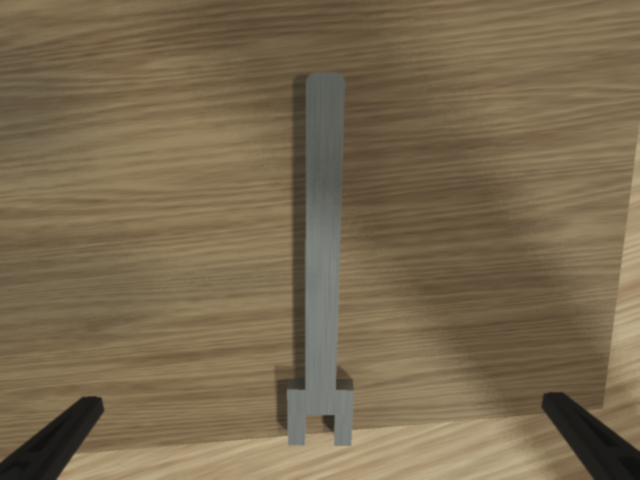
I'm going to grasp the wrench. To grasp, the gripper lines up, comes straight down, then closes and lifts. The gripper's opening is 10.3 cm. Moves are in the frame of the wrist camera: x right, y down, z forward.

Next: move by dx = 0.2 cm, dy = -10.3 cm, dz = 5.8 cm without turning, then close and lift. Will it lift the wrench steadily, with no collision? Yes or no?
No

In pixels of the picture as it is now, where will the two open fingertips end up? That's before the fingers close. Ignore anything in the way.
[190, 68] and [464, 65]
